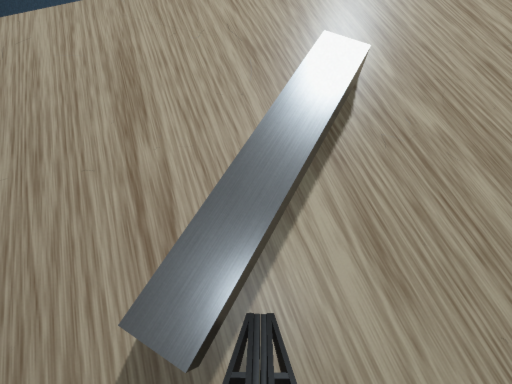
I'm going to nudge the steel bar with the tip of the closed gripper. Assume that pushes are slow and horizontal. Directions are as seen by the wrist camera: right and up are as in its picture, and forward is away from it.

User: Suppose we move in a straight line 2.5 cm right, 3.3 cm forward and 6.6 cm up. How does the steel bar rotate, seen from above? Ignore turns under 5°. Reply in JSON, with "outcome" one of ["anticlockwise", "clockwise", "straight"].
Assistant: {"outcome": "straight"}

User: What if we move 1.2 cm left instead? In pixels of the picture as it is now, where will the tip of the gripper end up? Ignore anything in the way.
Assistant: (230, 319)

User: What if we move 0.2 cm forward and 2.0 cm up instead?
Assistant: (260, 268)
